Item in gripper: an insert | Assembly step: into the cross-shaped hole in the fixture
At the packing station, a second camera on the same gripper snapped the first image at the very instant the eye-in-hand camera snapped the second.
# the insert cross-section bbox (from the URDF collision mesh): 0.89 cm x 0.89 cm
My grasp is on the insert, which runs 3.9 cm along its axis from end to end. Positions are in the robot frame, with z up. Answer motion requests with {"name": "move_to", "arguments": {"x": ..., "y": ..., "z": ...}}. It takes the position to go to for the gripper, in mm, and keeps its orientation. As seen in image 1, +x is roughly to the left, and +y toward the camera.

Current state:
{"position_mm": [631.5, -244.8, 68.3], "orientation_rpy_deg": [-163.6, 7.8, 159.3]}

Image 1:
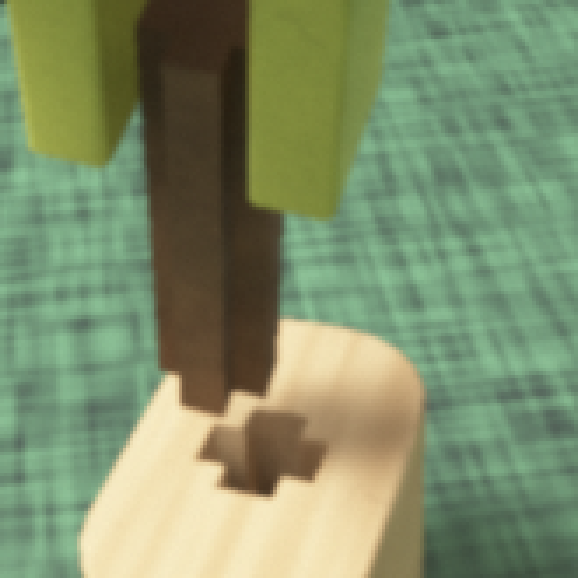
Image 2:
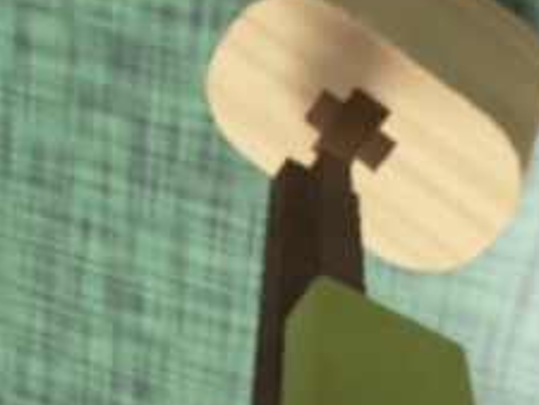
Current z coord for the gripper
68.3 mm
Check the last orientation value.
[-163.6, 7.8, 159.3]
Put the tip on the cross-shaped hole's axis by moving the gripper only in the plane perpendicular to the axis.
{"name": "move_to", "arguments": {"x": 628.4, "y": -244.0, "z": 68.3}}
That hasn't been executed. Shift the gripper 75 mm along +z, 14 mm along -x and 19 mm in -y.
{"name": "move_to", "arguments": {"x": 617.5, "y": -263.8, "z": 143.3}}
